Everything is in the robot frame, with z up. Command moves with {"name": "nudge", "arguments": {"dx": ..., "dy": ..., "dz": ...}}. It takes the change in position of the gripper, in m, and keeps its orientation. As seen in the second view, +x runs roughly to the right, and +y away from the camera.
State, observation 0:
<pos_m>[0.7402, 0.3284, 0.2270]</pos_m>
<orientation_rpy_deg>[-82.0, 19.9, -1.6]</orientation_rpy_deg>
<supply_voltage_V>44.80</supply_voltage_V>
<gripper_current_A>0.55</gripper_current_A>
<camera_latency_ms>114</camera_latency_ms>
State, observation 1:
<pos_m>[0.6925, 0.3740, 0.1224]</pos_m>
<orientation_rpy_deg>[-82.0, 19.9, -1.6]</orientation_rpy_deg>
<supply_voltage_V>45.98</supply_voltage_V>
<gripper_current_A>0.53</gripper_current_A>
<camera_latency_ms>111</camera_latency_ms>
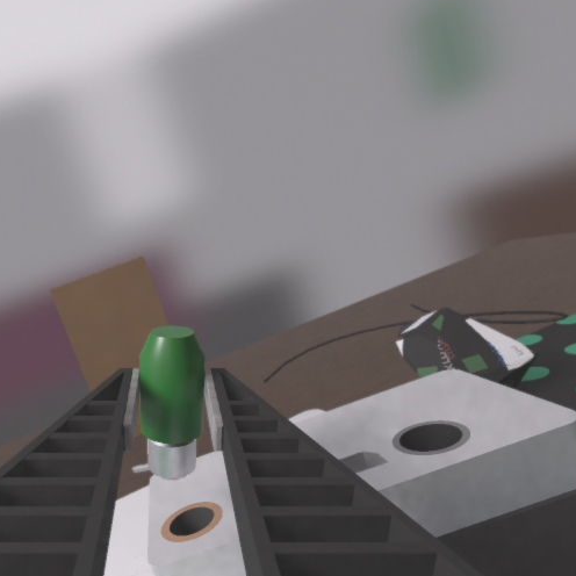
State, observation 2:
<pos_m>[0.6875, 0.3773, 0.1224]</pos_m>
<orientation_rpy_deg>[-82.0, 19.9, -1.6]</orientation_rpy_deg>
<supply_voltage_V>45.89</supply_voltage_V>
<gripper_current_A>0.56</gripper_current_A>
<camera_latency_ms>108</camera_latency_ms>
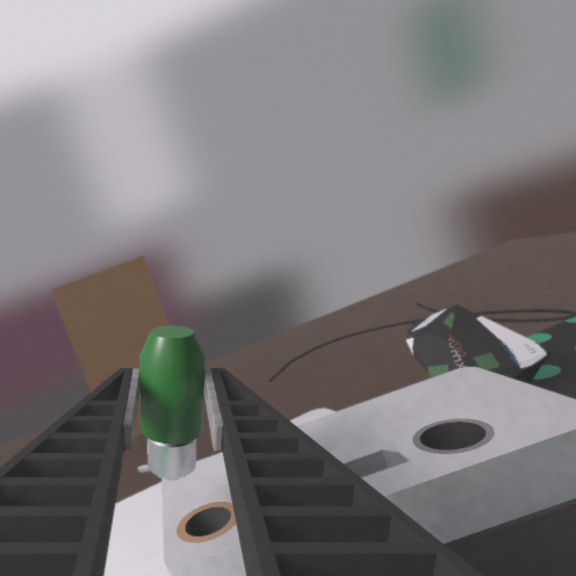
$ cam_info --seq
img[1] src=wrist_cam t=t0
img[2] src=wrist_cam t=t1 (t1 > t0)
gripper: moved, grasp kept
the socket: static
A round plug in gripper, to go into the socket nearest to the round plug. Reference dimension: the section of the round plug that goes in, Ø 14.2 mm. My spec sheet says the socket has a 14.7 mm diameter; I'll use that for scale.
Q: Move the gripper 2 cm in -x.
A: {"name": "nudge", "arguments": {"dx": -0.0200, "dy": 0.0000, "dz": 0.0000}}
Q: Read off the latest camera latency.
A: 108 ms
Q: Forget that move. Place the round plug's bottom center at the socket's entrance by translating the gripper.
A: {"name": "nudge", "arguments": {"dx": 0.0048, "dy": -0.0005, "dz": -0.0187}}
